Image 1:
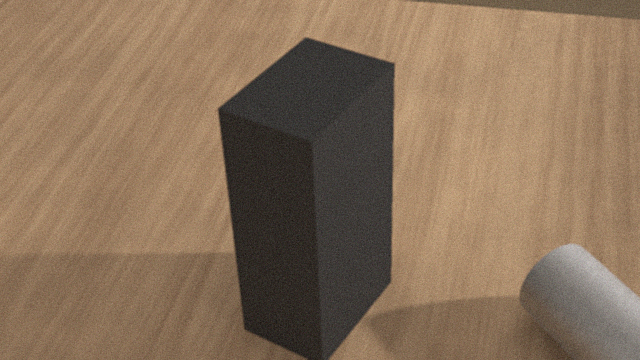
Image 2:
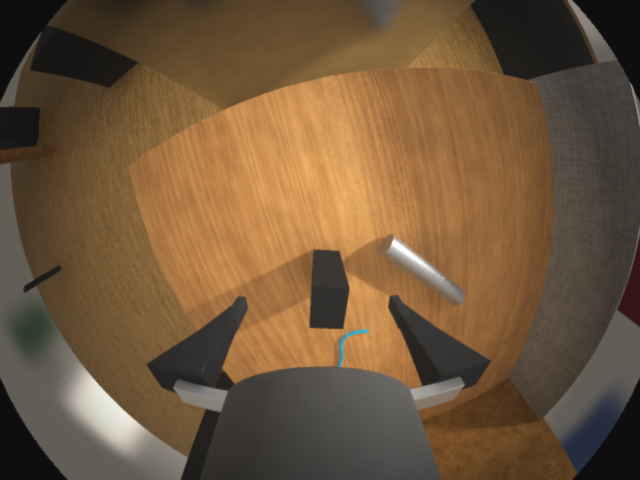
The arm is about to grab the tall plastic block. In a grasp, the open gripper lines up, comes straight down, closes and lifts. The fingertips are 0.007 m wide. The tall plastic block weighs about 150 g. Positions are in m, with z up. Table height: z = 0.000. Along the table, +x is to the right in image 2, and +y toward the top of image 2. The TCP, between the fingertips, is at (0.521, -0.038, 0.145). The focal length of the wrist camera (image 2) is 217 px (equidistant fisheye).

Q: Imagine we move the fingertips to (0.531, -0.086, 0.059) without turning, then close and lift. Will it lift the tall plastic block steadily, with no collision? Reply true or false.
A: true

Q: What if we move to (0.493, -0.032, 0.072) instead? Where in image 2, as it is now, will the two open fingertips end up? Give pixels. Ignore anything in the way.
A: (241, 256) and (339, 256)

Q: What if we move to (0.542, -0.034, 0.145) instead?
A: (276, 299) and (416, 294)

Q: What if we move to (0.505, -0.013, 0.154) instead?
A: (214, 276) and (373, 277)

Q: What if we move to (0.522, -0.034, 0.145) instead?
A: (248, 298) and (390, 297)
